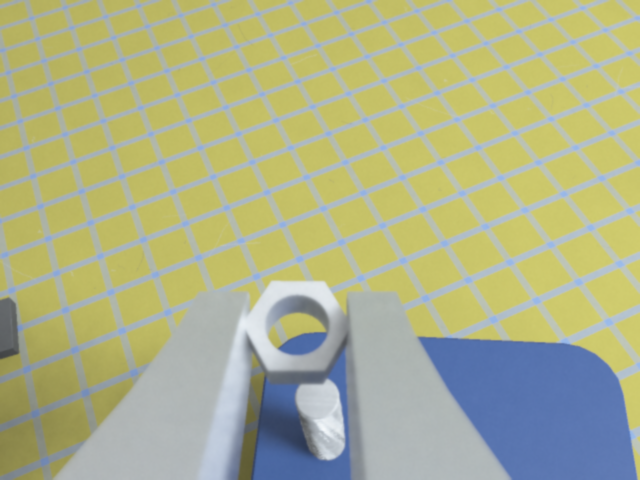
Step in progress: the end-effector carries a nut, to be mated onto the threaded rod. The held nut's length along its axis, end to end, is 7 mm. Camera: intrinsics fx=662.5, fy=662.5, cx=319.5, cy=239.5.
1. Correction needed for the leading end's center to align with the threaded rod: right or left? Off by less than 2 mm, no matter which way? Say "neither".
neither
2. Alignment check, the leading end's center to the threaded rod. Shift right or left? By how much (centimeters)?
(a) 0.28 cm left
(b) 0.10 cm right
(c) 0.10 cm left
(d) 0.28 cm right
b
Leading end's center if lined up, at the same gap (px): (305, 343)
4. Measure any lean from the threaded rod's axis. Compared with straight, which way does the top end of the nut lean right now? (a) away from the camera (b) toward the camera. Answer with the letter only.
b
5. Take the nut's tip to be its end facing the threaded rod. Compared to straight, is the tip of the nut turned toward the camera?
No
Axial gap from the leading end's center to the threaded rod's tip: 2.32 cm
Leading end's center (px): (297, 341)
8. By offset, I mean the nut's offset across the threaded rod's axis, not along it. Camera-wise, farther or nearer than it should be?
Farther
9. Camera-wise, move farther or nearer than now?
Nearer
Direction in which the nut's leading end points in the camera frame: [-0.02, 0.47, 0.88]
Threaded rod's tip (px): (316, 397)
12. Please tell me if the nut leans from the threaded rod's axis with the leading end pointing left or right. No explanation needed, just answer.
Left
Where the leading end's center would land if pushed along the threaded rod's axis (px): (310, 395)
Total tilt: 7°
